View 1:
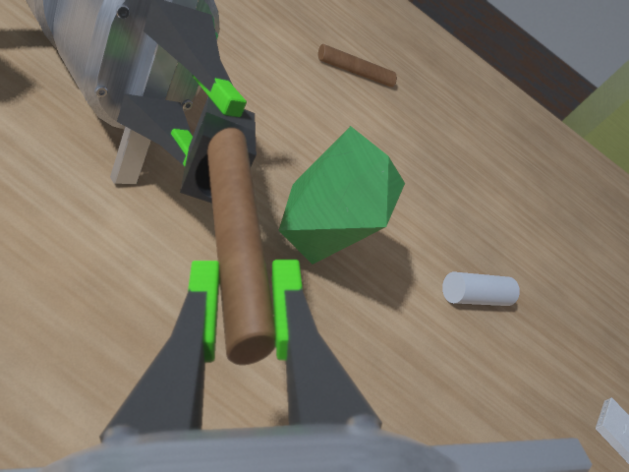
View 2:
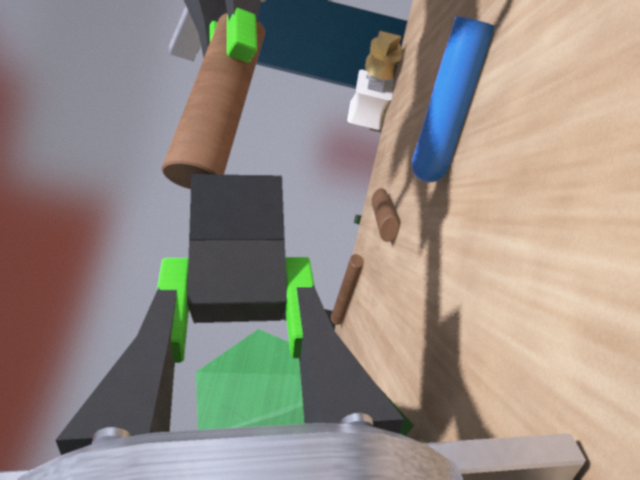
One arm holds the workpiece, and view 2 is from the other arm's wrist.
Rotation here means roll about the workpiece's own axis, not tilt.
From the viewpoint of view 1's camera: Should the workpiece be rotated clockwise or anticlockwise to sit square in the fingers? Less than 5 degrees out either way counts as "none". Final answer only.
Anticlockwise

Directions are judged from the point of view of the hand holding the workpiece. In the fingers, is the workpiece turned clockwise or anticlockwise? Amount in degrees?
Clockwise, 19 degrees
